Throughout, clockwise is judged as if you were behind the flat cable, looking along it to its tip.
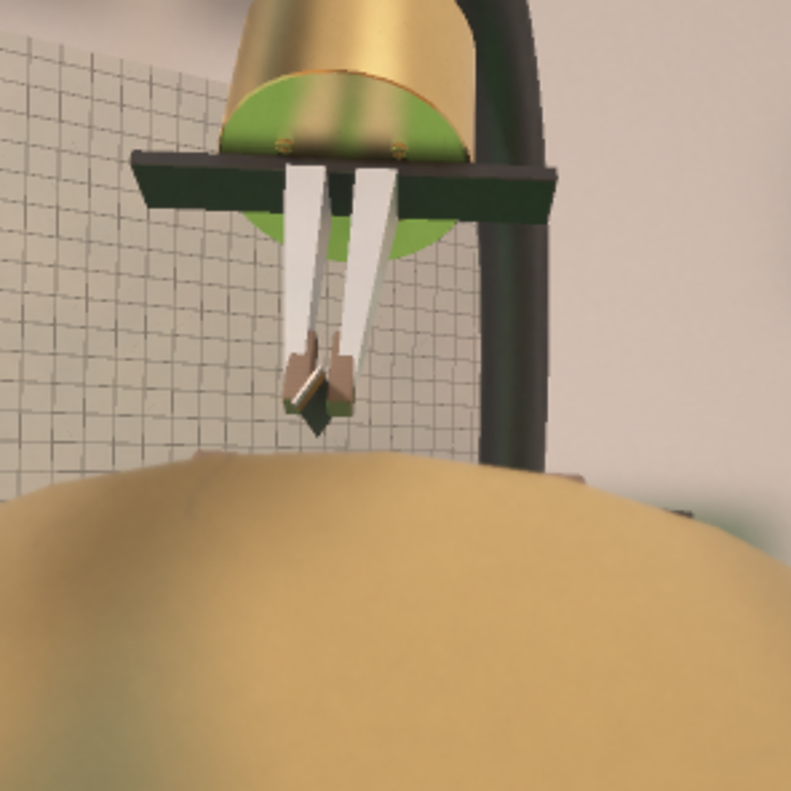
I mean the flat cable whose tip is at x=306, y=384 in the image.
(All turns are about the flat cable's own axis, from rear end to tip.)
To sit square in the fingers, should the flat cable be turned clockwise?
Yes
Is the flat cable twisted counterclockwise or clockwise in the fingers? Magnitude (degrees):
Counterclockwise, 31.9°
